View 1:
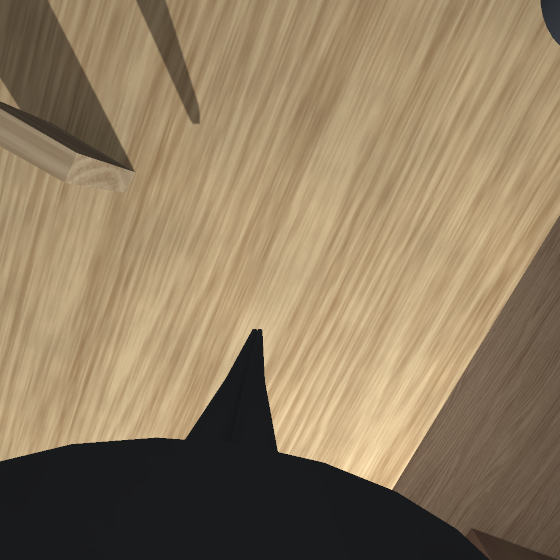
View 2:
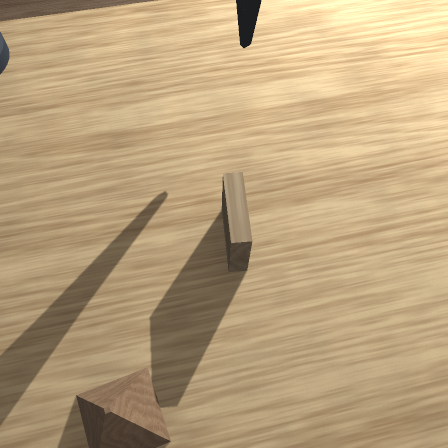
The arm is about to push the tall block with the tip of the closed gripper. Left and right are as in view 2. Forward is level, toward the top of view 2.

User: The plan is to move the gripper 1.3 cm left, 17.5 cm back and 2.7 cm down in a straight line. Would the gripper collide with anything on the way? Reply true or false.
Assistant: true
